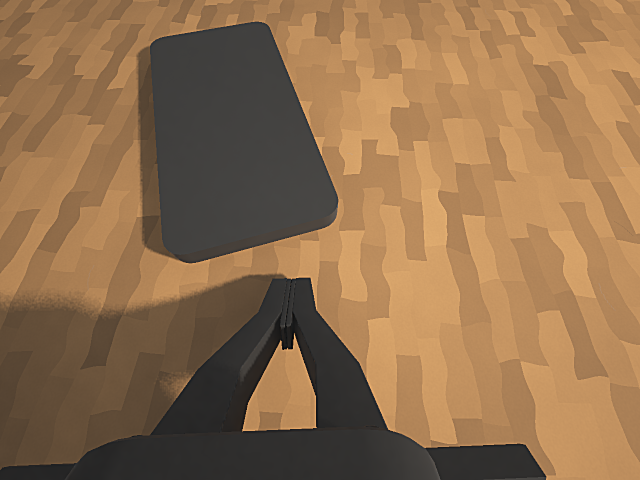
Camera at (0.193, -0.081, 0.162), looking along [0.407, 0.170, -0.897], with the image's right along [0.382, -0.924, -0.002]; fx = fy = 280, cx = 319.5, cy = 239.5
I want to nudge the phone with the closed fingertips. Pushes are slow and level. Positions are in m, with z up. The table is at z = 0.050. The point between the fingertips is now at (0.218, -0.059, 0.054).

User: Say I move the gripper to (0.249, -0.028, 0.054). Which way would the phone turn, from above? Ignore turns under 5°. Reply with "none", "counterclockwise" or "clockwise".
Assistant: none

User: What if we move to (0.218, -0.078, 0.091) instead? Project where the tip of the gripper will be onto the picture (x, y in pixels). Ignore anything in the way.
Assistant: (344, 275)
